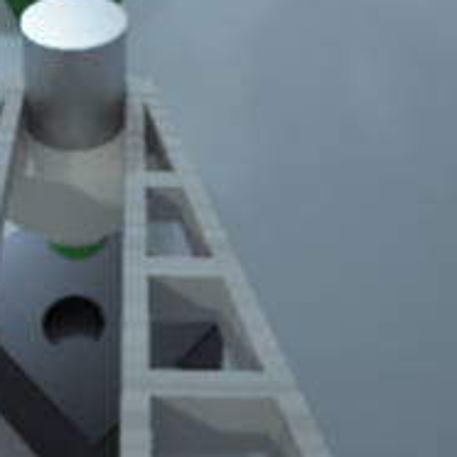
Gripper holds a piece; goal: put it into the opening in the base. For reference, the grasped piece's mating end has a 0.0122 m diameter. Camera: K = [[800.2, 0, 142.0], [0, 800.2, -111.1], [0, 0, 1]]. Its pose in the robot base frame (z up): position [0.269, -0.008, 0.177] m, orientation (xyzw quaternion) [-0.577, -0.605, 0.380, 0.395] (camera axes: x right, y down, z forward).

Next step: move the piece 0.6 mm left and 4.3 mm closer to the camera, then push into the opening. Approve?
No. That move goes the wrong way. Tilt the piece's upper end 3° closer to the camera, pivoting on its leading end. Shift the piece 0.6 mm left and 4.3 mm farther from the camera. Then slide it straight in.
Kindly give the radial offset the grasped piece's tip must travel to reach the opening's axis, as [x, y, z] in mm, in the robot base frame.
[-4.2, -1.0, 0.0]
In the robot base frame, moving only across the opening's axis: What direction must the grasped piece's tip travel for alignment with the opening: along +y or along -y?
-y
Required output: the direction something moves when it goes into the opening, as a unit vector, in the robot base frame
[0.00, 0.00, -1.00]
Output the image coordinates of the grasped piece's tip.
(77, 236)
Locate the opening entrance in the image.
(73, 322)
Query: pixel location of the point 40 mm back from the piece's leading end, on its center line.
(75, 61)
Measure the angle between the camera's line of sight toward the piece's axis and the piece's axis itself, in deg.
46°
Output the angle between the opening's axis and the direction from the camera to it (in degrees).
38°
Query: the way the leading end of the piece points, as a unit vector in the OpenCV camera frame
[-0.02, 0.93, 0.36]
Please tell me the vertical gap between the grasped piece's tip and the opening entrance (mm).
29.4 mm
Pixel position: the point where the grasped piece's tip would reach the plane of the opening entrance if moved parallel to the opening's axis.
(76, 340)
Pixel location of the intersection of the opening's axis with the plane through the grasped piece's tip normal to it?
(74, 219)
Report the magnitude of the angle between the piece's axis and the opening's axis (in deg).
3°
